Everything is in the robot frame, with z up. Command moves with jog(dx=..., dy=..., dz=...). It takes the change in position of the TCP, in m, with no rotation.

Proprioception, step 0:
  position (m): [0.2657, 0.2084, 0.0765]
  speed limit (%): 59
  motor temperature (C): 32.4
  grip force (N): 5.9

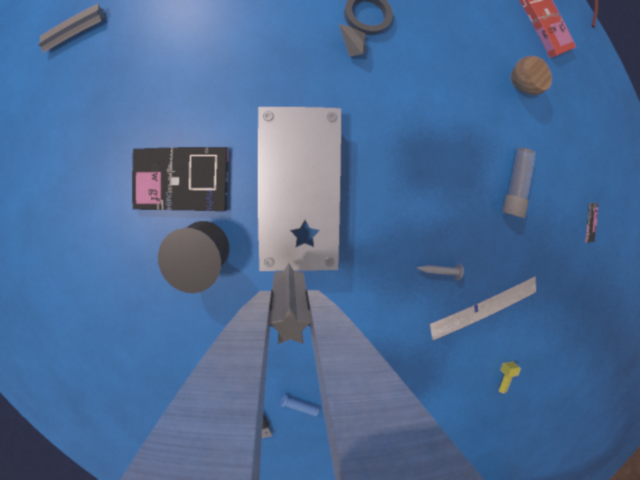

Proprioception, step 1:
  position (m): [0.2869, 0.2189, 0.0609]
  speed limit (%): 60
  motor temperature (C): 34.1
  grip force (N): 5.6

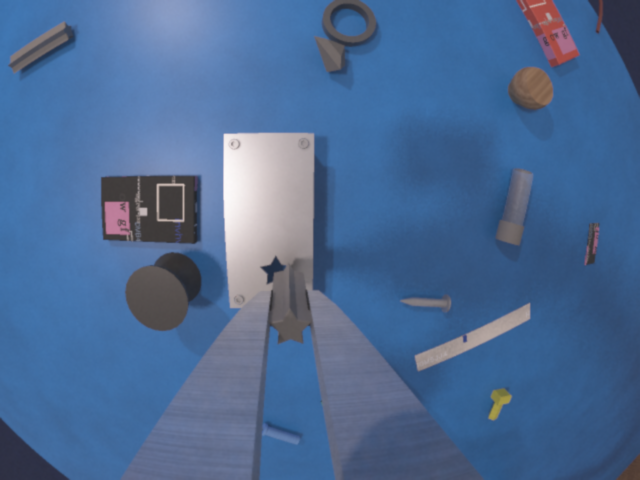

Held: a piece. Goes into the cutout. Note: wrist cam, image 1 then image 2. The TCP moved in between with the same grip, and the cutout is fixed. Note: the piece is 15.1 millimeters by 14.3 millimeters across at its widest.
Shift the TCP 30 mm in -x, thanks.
jog(dx=-0.0300, dy=0.0000, dz=0.0000)
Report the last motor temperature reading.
34.1 C
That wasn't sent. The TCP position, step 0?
[0.2657, 0.2084, 0.0765]
